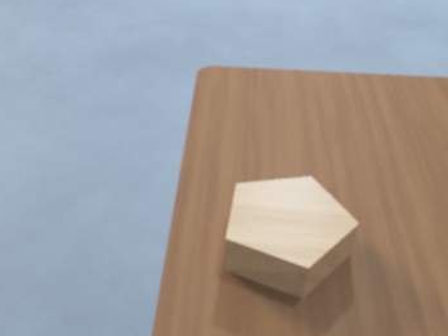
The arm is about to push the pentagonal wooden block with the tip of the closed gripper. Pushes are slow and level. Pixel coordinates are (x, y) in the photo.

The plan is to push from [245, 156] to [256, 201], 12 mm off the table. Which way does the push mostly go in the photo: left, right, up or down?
down

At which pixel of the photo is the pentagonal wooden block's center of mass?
[285, 231]

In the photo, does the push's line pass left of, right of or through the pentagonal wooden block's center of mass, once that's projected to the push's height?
Left of it

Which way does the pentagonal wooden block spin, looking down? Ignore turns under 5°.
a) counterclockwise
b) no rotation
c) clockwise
a
